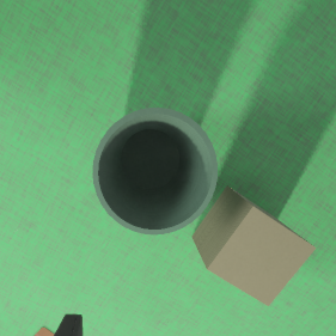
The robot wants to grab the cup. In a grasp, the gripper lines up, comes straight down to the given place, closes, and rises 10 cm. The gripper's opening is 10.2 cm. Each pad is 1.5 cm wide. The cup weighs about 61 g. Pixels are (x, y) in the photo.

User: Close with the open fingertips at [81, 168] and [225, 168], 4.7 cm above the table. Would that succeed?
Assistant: Yes.
